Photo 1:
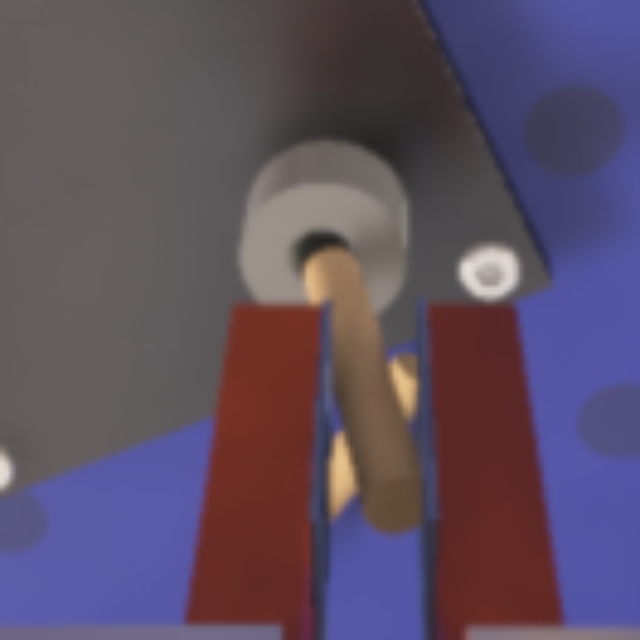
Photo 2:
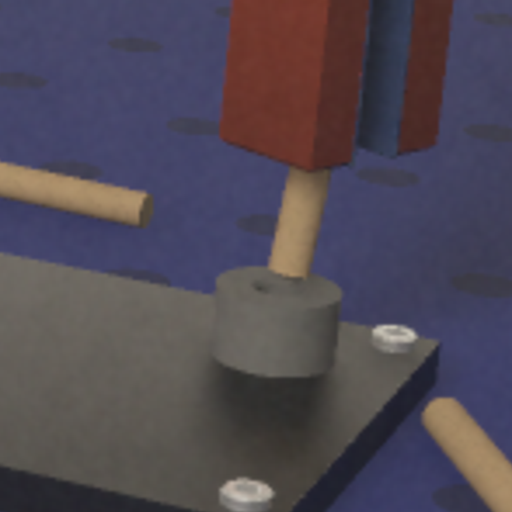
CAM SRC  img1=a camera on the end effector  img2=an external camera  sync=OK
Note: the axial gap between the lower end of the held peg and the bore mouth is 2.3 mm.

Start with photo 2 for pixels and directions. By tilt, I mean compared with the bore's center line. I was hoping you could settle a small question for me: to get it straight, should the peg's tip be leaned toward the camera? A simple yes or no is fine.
No
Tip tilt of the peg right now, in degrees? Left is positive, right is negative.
+6.4°
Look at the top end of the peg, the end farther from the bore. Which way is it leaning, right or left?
Right
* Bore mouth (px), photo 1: (323, 257)
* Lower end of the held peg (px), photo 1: (332, 274)
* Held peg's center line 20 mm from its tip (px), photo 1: (361, 377)
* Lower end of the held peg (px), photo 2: (289, 271)
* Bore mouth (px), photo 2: (279, 287)
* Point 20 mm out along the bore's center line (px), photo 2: (291, 152)
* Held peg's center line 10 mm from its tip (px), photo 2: (303, 203)
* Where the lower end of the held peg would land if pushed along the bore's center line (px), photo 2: (287, 287)
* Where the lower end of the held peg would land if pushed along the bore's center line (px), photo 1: (333, 263)
